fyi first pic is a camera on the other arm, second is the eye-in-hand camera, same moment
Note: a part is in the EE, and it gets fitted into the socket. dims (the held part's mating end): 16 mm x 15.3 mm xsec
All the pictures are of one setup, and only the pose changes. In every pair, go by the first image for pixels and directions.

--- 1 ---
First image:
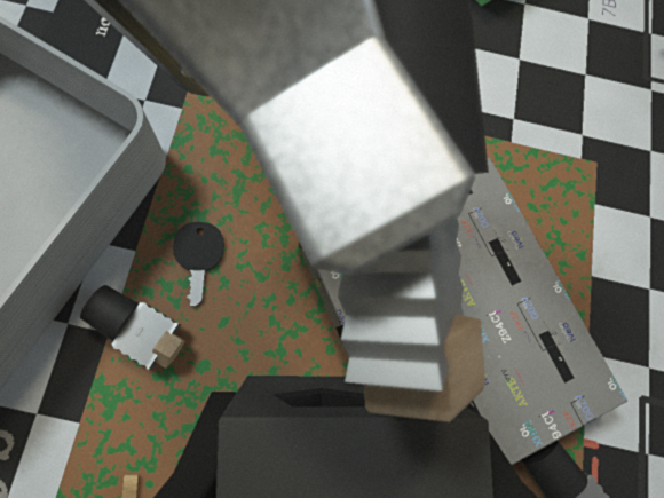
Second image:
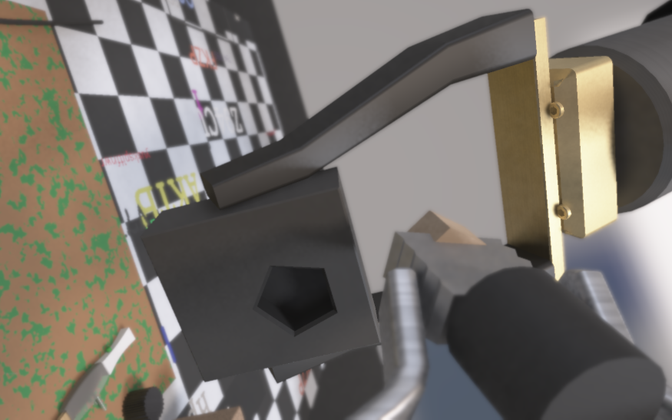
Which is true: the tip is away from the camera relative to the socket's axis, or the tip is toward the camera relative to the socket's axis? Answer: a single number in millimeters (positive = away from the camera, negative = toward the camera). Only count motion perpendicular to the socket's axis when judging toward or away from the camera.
-31.6

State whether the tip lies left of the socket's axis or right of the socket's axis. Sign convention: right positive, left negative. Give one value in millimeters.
14.5

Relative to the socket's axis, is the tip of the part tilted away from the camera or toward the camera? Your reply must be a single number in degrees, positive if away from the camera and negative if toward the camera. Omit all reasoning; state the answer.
14
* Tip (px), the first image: (418, 393)
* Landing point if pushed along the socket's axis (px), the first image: (420, 447)

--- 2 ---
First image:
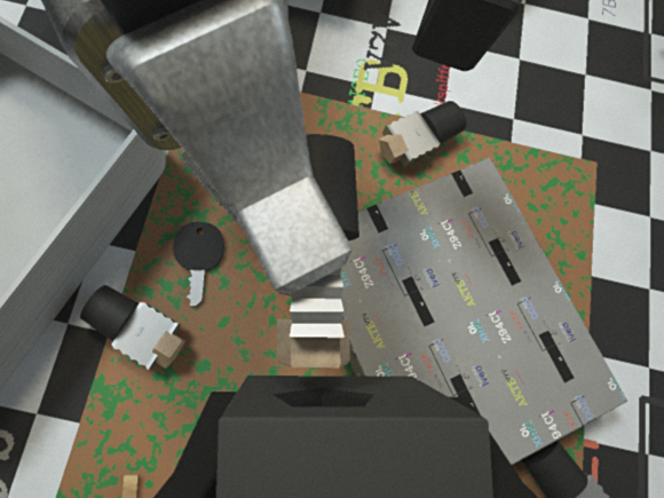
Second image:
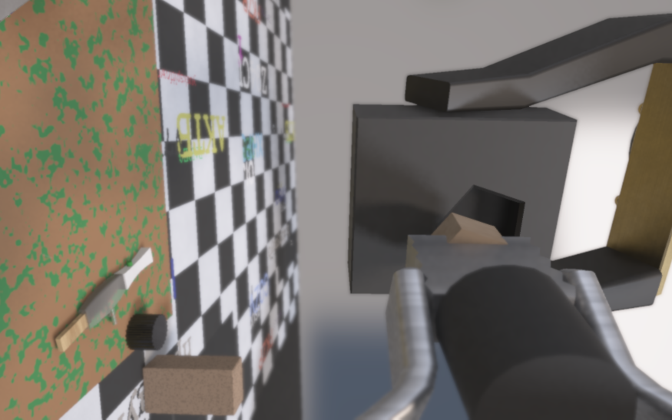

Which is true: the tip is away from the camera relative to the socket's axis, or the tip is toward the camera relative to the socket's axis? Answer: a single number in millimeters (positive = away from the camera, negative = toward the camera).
6.6

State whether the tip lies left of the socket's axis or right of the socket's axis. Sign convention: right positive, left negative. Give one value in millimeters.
-2.2

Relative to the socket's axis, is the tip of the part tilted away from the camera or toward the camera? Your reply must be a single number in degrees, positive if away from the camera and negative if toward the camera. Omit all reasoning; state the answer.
-1
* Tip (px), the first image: (313, 364)
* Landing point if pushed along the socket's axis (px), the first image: (313, 391)
